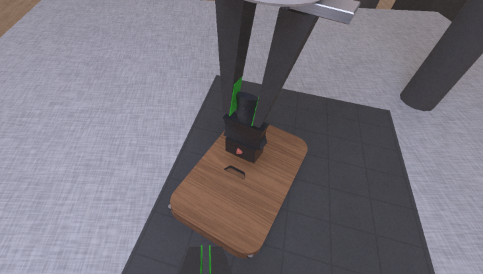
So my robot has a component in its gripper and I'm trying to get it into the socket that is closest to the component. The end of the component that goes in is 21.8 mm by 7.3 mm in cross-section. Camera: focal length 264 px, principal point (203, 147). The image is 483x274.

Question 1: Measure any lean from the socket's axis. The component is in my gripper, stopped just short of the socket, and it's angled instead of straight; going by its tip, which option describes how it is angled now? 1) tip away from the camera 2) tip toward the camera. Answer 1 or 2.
2
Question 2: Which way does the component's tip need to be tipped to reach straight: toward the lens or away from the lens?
Away from the lens, by 2°.
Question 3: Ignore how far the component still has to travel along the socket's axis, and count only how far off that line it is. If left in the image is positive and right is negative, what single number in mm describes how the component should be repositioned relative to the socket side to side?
+4.5 mm
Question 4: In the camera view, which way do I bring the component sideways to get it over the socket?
To the left
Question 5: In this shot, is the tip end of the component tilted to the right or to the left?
It's tilted to the right.
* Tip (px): (243, 156)
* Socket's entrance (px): (235, 171)
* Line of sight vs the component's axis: 44 degrees
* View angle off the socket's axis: 37 degrees
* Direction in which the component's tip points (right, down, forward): [0.07, 0.72, 0.69]
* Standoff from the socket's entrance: 2.44 cm
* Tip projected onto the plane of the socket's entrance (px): (240, 171)
